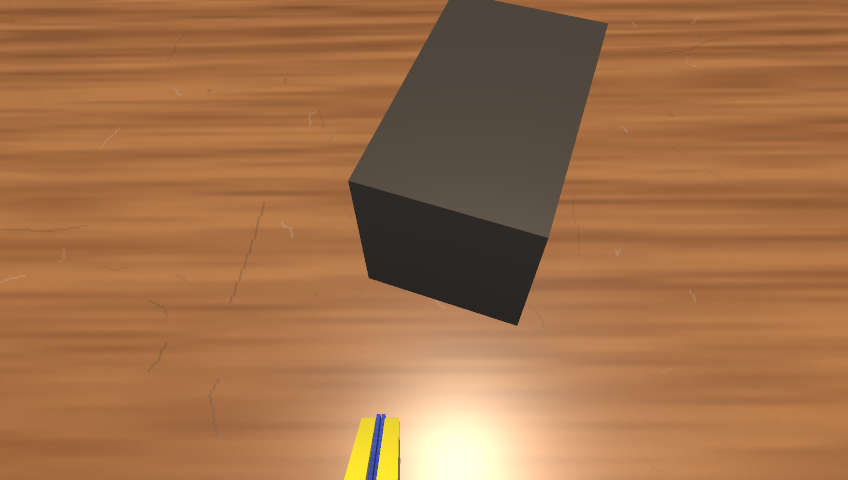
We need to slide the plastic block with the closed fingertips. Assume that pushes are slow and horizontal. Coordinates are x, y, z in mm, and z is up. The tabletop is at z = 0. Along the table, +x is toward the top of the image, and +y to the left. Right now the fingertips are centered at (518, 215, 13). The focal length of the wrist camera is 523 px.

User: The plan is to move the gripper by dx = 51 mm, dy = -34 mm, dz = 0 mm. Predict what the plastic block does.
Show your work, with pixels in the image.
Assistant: The push goes from (382, 432) to (521, 227).
In the image, it goes mostly up.
The center of mass is at (484, 155). Projected to the push's height, it's at (481, 175).
The push's line passes right of the center of mass.
Pushing up, right of the center of mass, turns it counterclockwise.
Answer: It slides, and turns counterclockwise by about 20° (seen from above).
